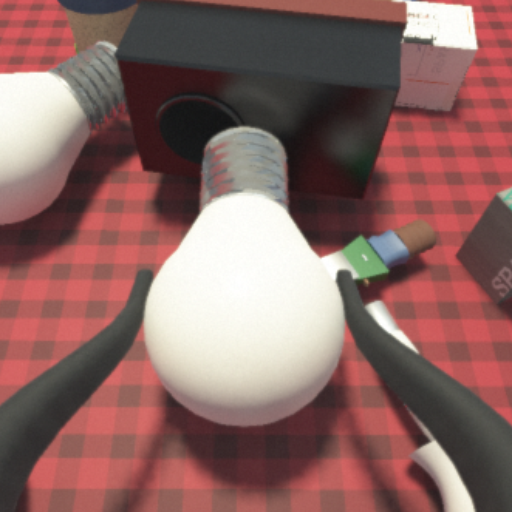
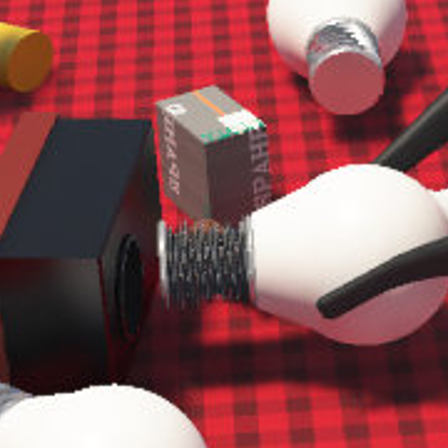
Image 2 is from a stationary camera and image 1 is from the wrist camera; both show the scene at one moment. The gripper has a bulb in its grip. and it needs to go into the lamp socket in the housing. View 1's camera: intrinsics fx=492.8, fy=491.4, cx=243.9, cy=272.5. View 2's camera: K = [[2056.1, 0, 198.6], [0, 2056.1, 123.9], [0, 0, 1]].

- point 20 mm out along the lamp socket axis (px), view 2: [206, 289]
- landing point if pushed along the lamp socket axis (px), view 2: [143, 265]
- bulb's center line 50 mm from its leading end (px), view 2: [341, 255]
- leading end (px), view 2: [160, 266]
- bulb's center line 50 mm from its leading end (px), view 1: [244, 300]
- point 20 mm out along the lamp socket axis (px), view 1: [185, 182]
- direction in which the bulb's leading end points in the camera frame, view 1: [0.00, -0.87, 0.50]
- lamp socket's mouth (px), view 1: [200, 135]
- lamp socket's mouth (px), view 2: [133, 288]
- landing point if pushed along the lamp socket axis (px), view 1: [247, 145]
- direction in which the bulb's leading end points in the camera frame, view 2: [-1.00, 0.06, 0.01]
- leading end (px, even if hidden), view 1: [244, 156]
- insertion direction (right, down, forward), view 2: [-0.99, 0.00, 0.17]
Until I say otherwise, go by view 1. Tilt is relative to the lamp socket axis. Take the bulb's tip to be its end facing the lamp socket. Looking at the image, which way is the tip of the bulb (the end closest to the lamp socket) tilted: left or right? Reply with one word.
left
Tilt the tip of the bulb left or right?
Right
